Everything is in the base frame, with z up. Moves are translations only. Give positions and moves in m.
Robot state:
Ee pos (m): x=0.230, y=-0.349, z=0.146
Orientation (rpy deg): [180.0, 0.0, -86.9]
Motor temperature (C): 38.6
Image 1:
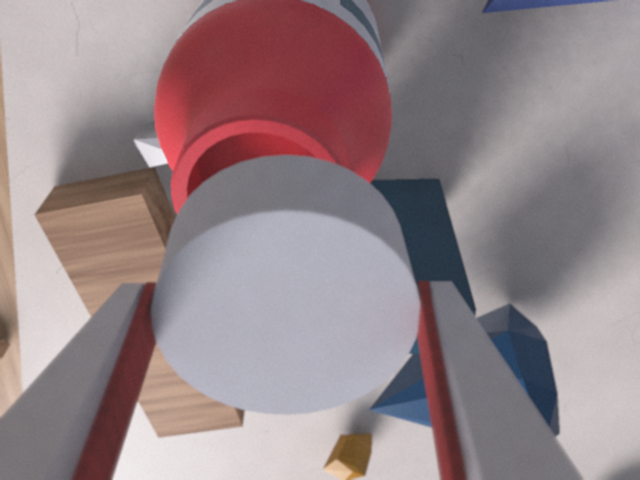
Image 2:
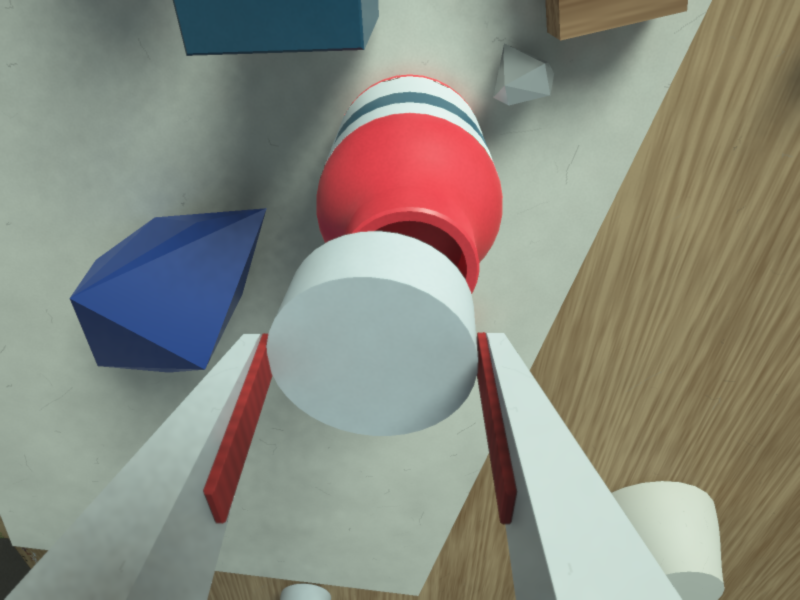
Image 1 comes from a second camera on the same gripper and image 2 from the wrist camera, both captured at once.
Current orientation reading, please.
[180.0, 0.0, -86.9]
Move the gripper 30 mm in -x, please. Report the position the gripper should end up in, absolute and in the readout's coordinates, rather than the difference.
x=0.200, y=-0.349, z=0.146
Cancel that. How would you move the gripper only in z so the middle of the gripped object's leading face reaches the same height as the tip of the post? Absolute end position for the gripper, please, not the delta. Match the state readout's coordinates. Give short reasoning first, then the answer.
Now at x=0.230, y=-0.349, z=0.146
Move by x=0.000, y=0.000, z=-0.018
x: 0.230 + 0.000 = 0.230
y: -0.349 + 0.000 = -0.349
z: 0.146 - 0.018 = 0.128
=> x=0.230, y=-0.349, z=0.128
